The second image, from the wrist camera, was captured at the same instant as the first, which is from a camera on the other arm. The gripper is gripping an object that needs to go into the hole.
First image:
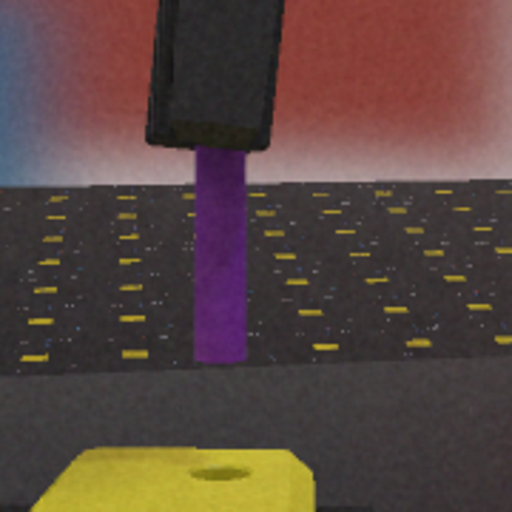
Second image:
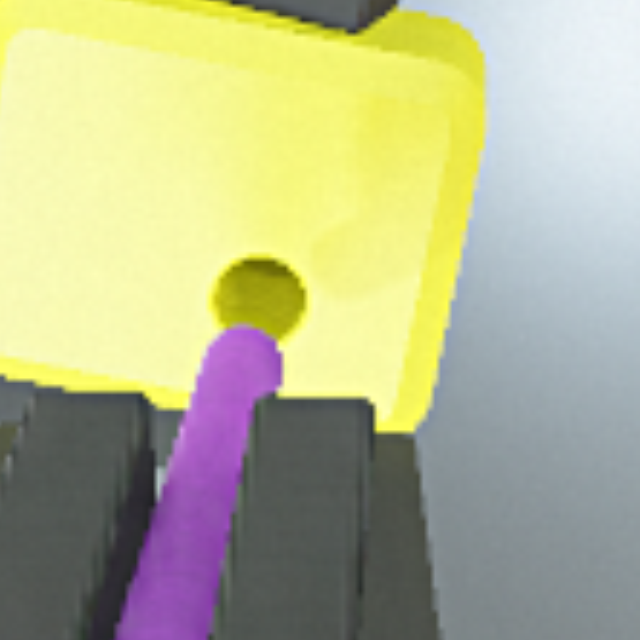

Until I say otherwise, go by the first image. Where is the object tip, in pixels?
(220, 358)
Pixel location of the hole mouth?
(220, 471)
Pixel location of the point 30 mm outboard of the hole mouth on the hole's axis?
(220, 166)
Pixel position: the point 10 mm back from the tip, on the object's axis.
(220, 257)
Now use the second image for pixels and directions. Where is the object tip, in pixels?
(243, 366)
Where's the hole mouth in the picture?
(259, 302)
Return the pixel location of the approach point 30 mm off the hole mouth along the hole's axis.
(208, 498)
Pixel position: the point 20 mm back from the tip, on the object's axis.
(205, 508)
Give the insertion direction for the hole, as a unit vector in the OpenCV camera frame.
[0.01, -0.19, 0.98]
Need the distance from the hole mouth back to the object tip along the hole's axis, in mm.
11.2
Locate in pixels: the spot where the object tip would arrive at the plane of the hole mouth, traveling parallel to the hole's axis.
(259, 302)
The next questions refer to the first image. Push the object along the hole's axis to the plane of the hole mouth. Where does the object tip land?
(220, 471)
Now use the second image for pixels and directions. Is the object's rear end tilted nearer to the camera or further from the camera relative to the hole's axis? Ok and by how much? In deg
0 degrees
